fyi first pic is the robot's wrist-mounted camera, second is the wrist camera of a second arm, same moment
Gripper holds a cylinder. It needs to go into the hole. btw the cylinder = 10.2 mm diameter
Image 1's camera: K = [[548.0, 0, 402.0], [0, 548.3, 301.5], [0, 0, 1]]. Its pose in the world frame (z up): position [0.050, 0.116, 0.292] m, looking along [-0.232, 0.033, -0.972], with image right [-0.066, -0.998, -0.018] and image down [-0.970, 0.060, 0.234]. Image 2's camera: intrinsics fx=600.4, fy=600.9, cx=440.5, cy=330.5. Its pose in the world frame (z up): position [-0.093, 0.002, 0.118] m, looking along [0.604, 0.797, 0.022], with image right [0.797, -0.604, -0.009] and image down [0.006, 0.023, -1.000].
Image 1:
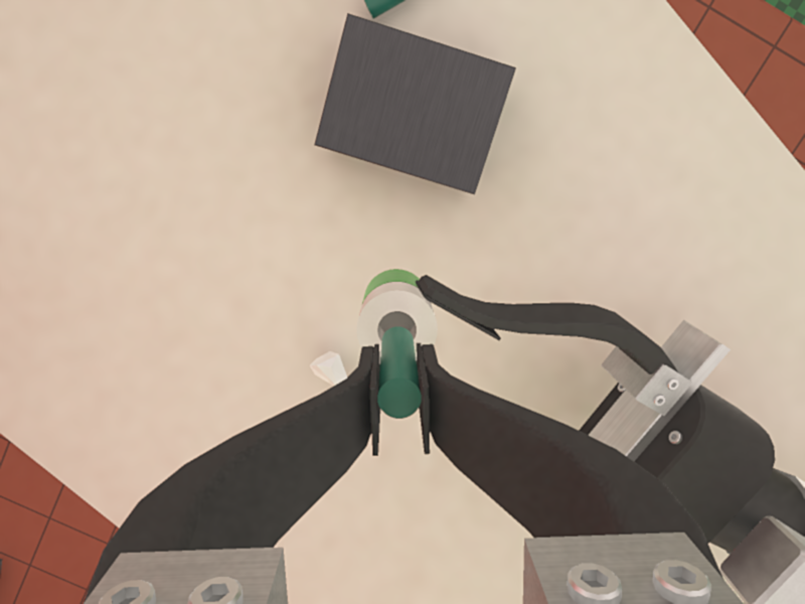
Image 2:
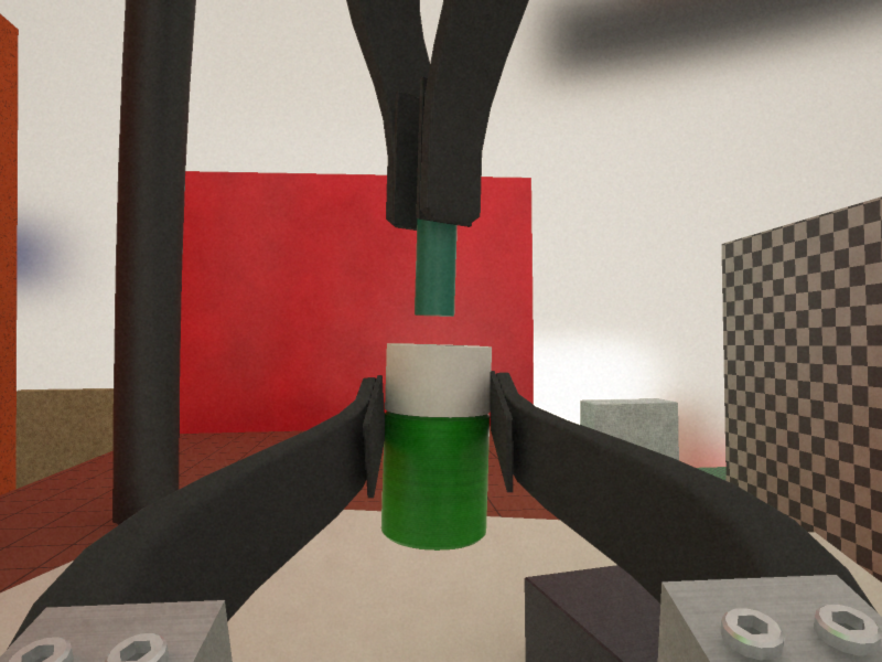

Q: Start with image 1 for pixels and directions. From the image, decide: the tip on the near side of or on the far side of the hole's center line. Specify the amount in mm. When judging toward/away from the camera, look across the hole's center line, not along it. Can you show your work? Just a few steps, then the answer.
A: Image 1: tip at (397, 342), hole at (397, 330)
Image 2: tip at (434, 315), hole at (439, 345)
Let g be the gap along the axis, d the offset away from image 1's camera, and s the offset to the right in image 1
s ≈ 0.1 mm
In image 1 it looks 3.8 mm out along the axis: 0.26 g + 0.97 d = 3.8
In image 2 it looks 7.5 mm out along the axis: 1.0 g - 0.01 d - 0.02 s = 7.5
Solving: g = 7.5 mm, d = 1.9 mm
So: Far side, 1.9 mm

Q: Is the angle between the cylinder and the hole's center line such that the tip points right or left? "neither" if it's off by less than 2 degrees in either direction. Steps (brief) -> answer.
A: Tip at (397, 342)
30 mm back along its center line: (398, 374)
If it were straight, that would be at (398, 374)
The difference has a component of 0.0 px left
At about 3.79 px/mm, that's 0.0 / 3.79 = 0.0 mm
Its back end leans asin(0.0 / 30) = 0° that way
So: neither

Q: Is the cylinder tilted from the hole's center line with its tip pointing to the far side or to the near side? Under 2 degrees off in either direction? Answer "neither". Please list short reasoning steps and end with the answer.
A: If it were straight, the cylinder would be seen about 16° from end-on
It's seen about 16° from end-on
Its back end leans 16 - 16 = 0°
So: neither
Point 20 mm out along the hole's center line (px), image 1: (397, 347)
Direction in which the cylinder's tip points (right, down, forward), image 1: [-0.02, -0.21, 0.98]
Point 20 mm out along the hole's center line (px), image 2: (441, 267)
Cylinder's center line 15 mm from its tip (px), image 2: (436, 256)
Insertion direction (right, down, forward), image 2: [-0.03, 1.00, -0.01]
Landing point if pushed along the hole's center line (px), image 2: (433, 345)
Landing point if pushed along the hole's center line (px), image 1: (397, 335)
